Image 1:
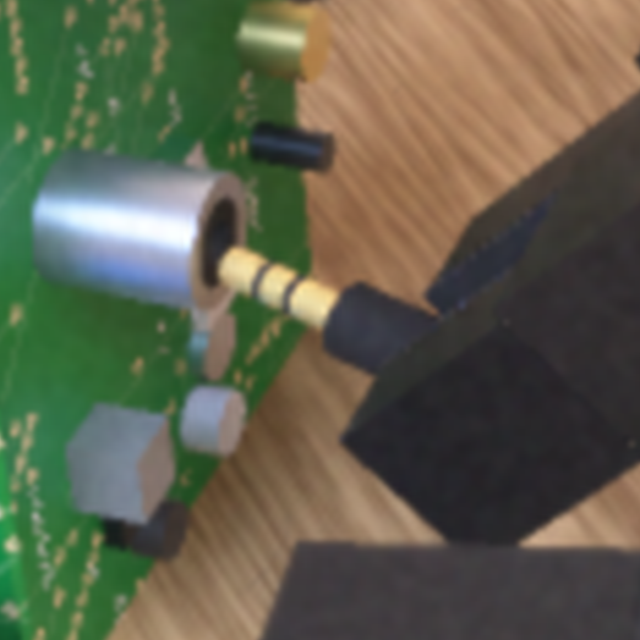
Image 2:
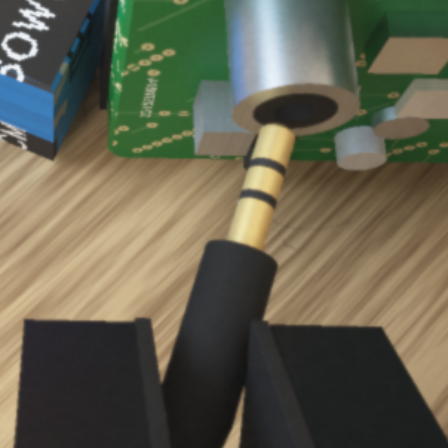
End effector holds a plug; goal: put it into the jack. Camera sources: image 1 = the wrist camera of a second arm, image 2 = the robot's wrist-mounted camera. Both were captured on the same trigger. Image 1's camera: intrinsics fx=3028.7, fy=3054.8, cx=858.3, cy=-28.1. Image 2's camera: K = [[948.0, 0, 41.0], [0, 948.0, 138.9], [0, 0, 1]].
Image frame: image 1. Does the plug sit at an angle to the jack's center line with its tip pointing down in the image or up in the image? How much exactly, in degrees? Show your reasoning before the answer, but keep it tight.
Tip at (229, 264)
10 mm back along its center line: (314, 303)
If it were straight, that would be at (334, 283)
The difference has a component of 23.6 px down in the image
At about 11.58 px/mm, that's 23.6 / 11.58 = 2.0 mm
Its tail end leans asin(2.0 / 10) = 12° that way, so its tip points up in the image
=> Up, 12°
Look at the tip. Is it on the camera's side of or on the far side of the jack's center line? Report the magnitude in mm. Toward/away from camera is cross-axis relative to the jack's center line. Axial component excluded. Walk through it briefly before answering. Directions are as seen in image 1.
Image 1: tip at (229, 264), jack at (218, 242)
Image 2: tip at (279, 129), jack at (295, 111)
Let g be the gap along the axis, d the offset away from image 1's camera, and s the offset downward in image 1
s ≈ 1.7 mm
In image 1 it looks 1.3 mm out along the axis: 0.93 g + 0.38 d = 1.3
In image 2 it looks -1.7 mm across the axis (right is positive): 0.57 d - 0.82 s = -1.7
Solving: g = 1.6 mm, d = -0.5 mm
=> Camera's side, 0.5 mm
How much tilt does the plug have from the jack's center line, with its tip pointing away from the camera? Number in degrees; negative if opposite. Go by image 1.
15
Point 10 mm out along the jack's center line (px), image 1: (323, 261)
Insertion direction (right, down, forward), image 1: [-0.97, -0.15, 0.19]
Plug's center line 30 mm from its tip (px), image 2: (192, 420)
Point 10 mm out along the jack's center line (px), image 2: (303, 206)
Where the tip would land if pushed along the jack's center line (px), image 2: (277, 115)
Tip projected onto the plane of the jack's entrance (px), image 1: (212, 261)
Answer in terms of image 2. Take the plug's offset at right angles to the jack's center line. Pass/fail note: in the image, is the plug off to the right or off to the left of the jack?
Off to the left
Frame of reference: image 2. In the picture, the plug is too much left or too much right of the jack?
Too much left
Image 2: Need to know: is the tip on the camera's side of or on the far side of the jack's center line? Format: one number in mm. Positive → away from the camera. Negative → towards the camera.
0.6
